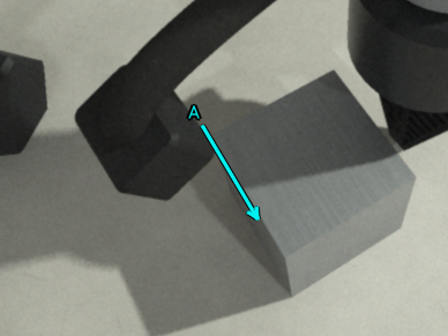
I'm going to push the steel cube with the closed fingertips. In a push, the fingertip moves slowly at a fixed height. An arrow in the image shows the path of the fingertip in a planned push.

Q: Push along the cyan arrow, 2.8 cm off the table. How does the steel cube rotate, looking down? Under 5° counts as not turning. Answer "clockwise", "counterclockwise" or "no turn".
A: counterclockwise

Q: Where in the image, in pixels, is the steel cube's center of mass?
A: (312, 184)

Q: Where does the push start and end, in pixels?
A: From (202, 126) to (257, 218)
